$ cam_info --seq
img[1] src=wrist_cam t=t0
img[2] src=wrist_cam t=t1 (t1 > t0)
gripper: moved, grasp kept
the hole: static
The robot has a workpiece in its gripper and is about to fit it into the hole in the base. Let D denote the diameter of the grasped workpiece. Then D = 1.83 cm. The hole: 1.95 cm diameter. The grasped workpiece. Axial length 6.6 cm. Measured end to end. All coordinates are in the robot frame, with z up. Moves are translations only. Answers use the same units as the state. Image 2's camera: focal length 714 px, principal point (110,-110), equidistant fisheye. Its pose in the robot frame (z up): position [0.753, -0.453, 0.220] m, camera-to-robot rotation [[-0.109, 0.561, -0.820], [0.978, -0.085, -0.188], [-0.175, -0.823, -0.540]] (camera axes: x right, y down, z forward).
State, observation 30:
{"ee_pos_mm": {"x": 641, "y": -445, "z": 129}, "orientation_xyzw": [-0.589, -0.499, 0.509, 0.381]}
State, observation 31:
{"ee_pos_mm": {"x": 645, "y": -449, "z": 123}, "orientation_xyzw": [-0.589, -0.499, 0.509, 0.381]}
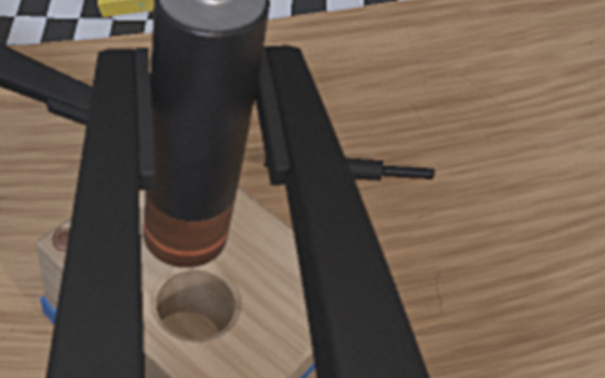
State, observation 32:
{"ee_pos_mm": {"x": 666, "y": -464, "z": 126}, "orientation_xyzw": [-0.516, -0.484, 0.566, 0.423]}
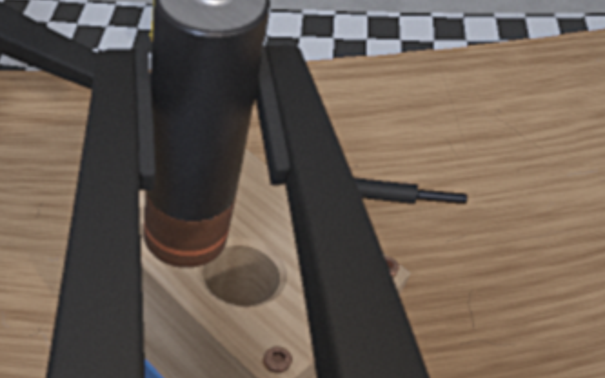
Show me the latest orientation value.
[-0.516, -0.484, 0.566, 0.423]

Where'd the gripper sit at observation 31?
{"x": 645, "y": -449, "z": 123}
